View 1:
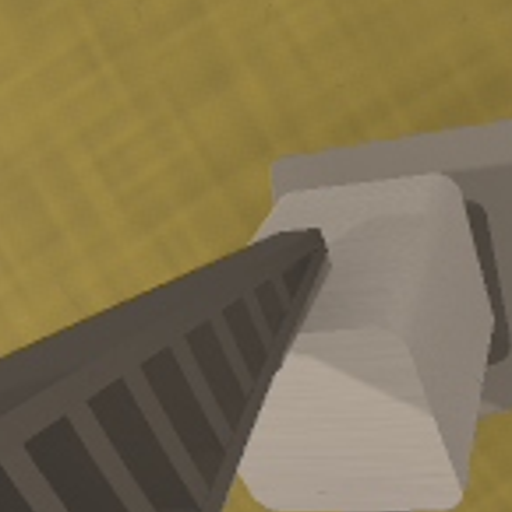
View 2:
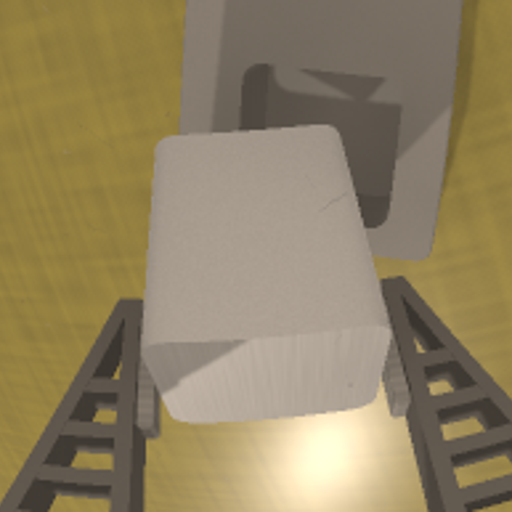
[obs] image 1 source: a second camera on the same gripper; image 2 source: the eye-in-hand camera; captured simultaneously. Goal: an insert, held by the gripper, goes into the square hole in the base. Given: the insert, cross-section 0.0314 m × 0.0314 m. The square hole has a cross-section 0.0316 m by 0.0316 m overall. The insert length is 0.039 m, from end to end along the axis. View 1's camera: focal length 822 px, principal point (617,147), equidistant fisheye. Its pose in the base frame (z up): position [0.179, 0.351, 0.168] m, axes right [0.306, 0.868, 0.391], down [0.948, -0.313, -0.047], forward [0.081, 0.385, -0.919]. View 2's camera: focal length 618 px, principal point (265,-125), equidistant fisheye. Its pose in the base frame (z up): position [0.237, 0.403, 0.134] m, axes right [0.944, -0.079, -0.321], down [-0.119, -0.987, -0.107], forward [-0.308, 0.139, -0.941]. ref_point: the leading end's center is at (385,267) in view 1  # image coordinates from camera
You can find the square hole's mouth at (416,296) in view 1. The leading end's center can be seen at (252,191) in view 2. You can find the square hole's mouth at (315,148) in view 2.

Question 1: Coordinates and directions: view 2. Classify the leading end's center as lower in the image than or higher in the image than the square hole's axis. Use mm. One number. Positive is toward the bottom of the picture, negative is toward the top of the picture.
5.2
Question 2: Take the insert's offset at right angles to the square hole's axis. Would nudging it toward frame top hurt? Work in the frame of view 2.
No
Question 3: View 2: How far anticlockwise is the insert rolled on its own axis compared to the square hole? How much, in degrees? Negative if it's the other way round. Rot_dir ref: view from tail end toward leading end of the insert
3
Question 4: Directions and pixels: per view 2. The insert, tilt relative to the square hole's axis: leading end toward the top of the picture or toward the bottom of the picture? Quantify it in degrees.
26° up
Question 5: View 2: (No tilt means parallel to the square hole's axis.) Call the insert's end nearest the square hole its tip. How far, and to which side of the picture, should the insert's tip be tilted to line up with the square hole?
21° to the right
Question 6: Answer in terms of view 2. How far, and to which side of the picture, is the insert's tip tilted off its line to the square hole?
21° to the left
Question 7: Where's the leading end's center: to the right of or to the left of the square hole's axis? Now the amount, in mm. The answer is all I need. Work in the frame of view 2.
8.3 mm left
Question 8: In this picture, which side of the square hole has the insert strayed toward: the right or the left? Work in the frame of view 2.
It has strayed toward the left.
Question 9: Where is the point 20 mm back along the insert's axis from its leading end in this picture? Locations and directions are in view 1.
(355,341)
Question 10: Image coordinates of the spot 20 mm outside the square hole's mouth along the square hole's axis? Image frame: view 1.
(436,312)
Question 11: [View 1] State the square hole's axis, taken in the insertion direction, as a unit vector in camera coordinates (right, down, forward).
[-0.39, 0.05, 0.92]
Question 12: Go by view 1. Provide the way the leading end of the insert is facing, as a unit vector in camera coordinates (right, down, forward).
[-0.01, -0.42, 0.91]
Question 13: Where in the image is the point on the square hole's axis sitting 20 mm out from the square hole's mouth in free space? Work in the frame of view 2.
(284,184)
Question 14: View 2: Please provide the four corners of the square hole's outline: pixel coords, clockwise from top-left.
(243,60), (404,79), (386,231), (234,204)
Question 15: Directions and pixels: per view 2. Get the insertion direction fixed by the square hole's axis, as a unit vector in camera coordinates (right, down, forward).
[0.32, 0.11, 0.94]
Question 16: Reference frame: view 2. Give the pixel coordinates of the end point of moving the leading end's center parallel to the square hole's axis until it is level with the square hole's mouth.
(274,168)
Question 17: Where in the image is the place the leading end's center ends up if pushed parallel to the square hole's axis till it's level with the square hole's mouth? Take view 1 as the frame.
(377,260)
